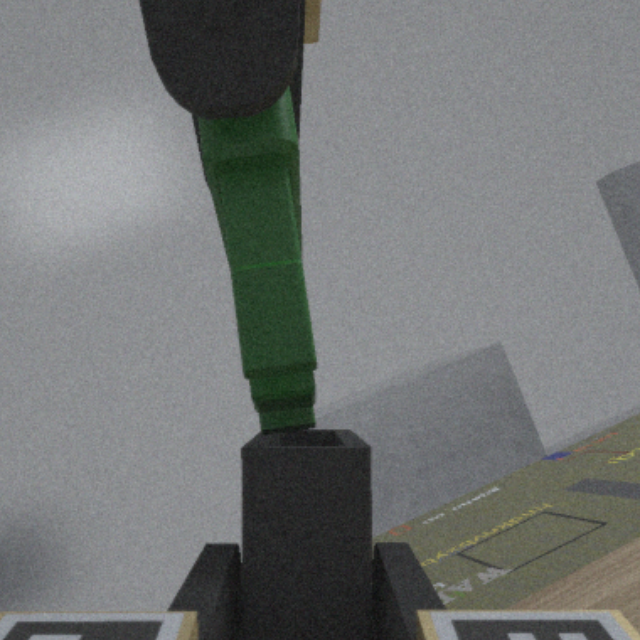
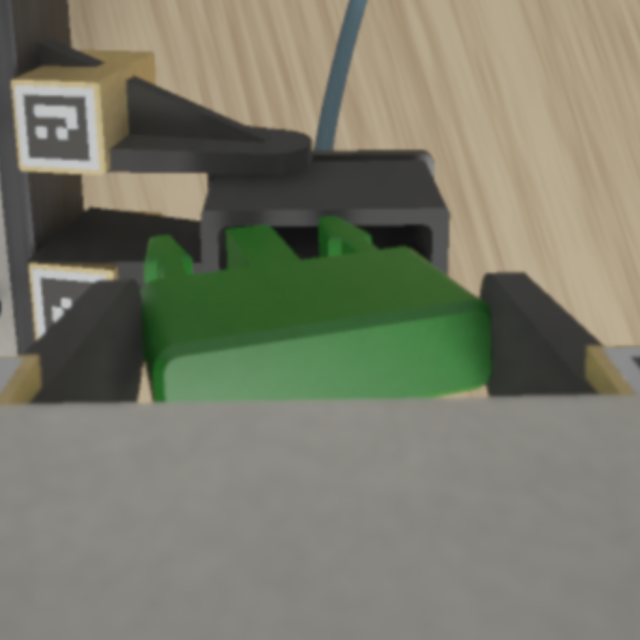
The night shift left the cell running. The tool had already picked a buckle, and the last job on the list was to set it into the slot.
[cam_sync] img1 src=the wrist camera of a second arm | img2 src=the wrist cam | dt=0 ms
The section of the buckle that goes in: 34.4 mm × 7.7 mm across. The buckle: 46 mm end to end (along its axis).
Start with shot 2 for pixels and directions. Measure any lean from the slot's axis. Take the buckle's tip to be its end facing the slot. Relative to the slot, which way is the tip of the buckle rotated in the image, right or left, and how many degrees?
Left, 15 degrees
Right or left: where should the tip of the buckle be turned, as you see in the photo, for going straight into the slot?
right
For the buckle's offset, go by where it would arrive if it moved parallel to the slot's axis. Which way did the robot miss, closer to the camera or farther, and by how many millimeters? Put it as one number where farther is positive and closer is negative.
-2.1 mm
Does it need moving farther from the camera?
Yes.
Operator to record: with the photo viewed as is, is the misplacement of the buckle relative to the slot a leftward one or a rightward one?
Leftward
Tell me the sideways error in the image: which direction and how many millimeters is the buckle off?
Left, 12.7 mm
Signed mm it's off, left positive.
12.7 mm
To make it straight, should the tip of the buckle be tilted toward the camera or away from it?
The tip should be tilted 9° toward the camera.
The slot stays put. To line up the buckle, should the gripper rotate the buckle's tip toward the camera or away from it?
Rotate the tip 9° toward the camera.
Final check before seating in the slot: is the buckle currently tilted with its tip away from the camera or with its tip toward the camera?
It is tilted with its tip 9° away from the camera.
